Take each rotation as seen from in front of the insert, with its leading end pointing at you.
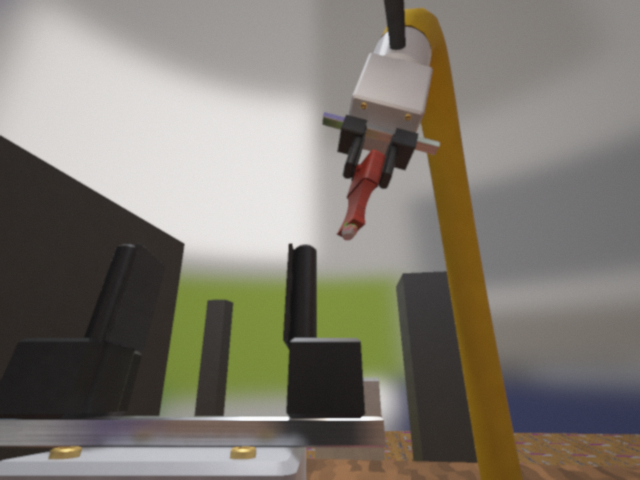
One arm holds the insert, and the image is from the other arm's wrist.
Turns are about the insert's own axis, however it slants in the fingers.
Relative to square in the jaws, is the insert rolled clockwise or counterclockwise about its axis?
Clockwise
